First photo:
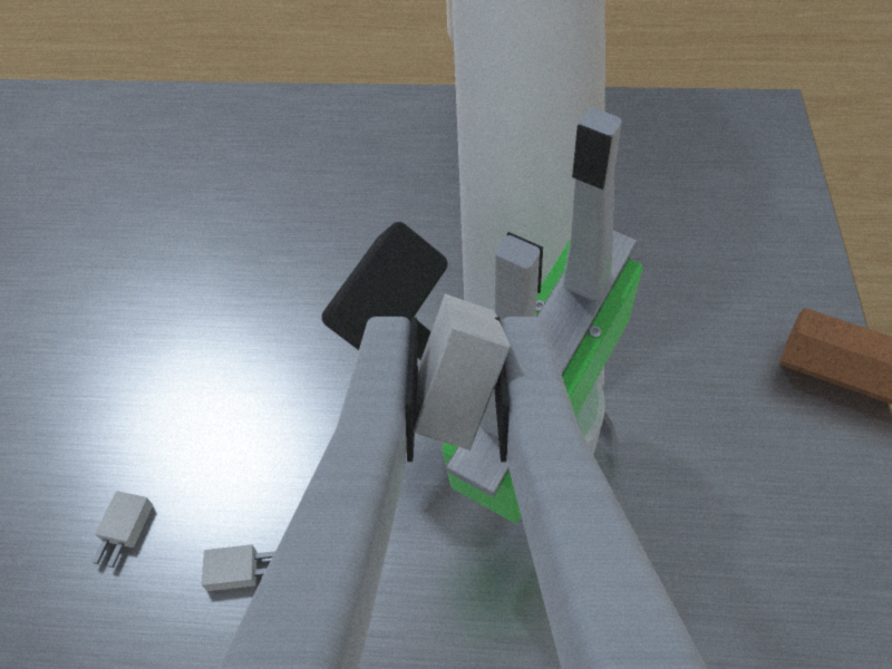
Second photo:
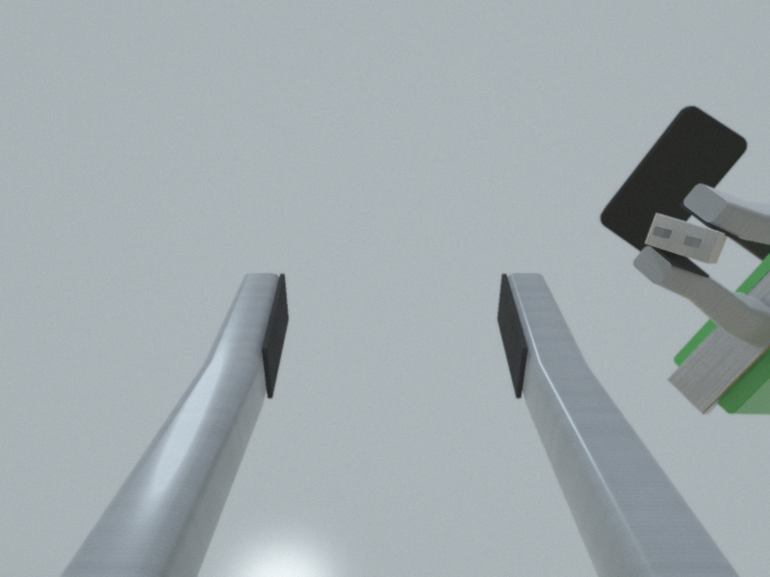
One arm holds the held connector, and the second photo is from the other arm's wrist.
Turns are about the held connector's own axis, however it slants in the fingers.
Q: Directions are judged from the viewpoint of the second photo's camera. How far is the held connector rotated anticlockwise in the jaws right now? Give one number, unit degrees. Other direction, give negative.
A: +20
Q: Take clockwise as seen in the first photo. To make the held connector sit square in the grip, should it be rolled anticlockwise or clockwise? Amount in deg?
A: anticlockwise, 20°
